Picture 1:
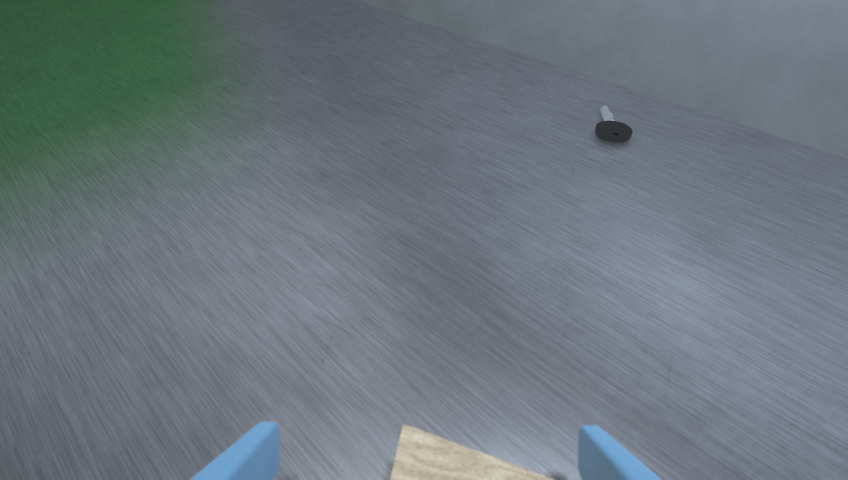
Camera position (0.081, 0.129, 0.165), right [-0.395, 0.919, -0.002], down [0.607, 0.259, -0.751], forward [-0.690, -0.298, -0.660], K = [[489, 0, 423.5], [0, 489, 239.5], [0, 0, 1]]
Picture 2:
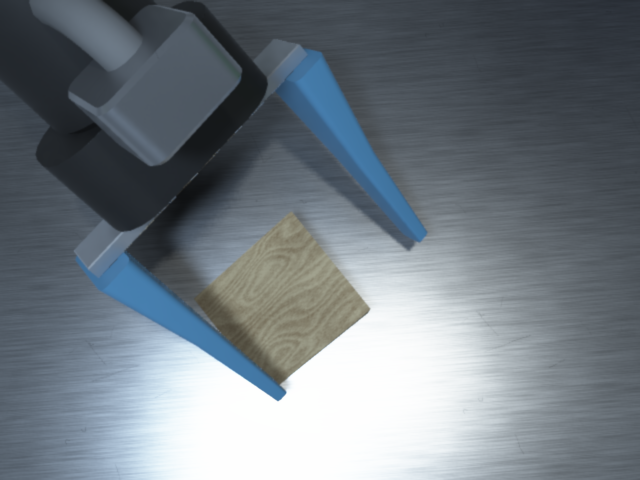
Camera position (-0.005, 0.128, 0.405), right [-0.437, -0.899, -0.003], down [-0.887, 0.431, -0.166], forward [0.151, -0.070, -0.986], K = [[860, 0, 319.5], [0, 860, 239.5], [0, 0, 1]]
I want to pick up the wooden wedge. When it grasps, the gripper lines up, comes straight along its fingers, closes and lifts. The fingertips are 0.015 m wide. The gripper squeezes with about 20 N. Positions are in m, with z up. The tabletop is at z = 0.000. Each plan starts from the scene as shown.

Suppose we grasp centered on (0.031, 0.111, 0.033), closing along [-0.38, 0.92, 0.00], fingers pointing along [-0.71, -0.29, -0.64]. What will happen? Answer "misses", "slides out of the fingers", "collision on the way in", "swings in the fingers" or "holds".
misses

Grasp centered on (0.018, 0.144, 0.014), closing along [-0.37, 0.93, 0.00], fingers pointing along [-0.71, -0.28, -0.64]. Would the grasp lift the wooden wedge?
No
